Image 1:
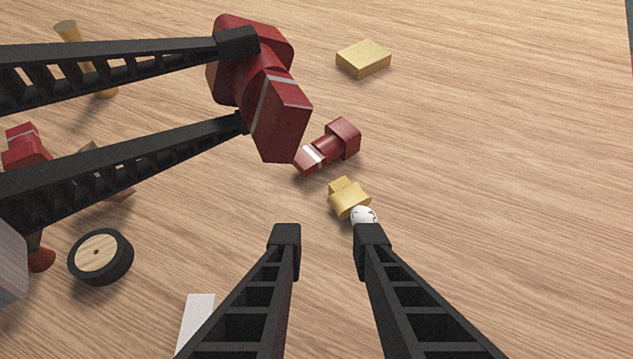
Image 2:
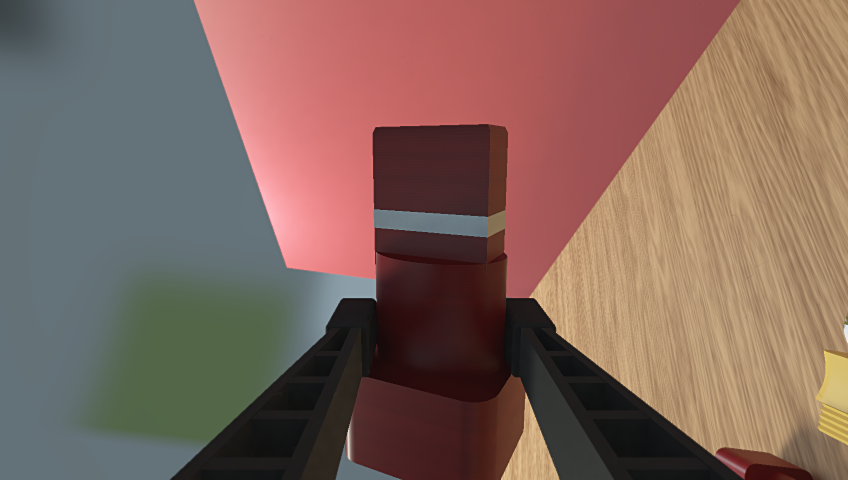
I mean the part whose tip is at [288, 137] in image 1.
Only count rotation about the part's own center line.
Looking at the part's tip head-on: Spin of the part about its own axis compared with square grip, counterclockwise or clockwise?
clockwise
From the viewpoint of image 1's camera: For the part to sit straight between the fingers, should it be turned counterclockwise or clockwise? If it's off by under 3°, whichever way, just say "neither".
counterclockwise
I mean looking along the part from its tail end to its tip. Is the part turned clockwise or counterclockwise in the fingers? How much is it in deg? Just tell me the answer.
counterclockwise, 26°
